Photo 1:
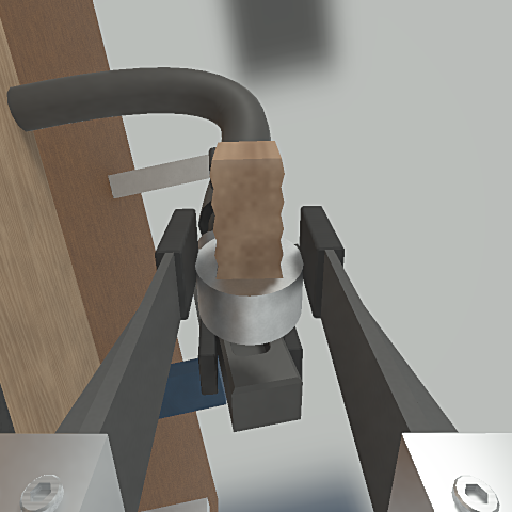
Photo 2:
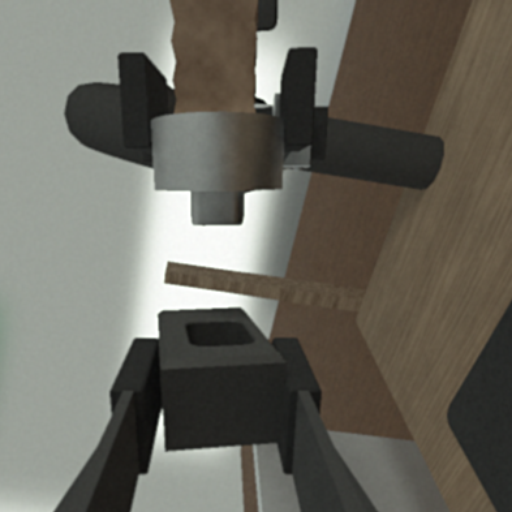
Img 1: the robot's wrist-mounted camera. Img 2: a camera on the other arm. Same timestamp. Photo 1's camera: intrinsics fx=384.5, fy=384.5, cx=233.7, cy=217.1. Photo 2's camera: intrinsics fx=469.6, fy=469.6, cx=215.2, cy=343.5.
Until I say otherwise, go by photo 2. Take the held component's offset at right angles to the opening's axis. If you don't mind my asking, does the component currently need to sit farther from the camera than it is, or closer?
closer
